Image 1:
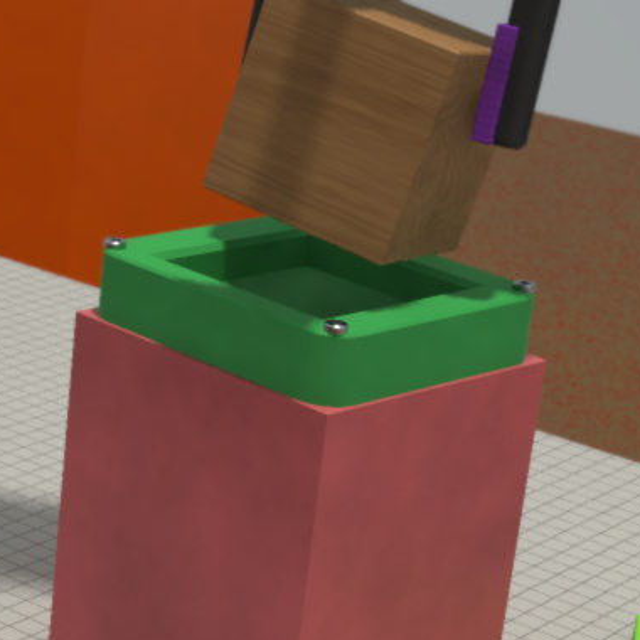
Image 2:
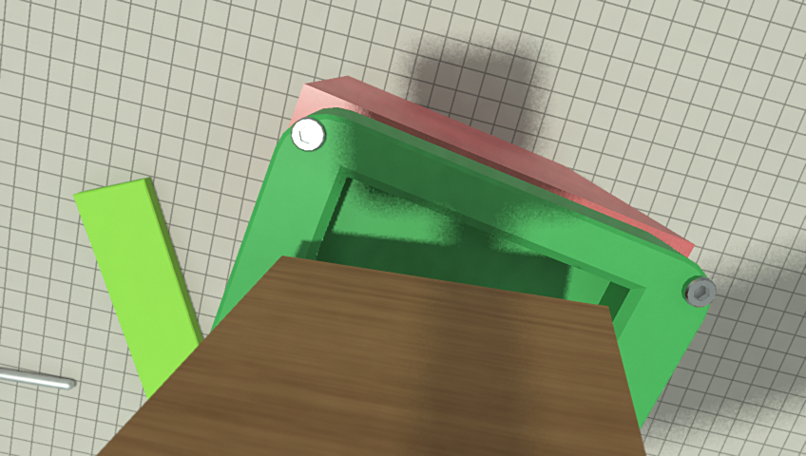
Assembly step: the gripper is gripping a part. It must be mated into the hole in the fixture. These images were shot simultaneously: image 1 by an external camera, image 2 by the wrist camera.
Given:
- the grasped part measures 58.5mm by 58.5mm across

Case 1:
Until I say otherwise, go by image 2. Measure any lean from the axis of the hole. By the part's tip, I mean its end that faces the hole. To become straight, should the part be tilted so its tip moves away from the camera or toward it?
It should be tilted so its tip moves away from the camera.
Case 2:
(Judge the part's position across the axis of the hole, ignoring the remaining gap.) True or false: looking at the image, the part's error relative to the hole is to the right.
False
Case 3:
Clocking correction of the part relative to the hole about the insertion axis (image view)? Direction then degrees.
CW 17 deg
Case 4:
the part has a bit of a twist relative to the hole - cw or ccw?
ccw
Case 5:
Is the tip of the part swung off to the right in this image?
Yes.
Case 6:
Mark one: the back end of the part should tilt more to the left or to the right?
right
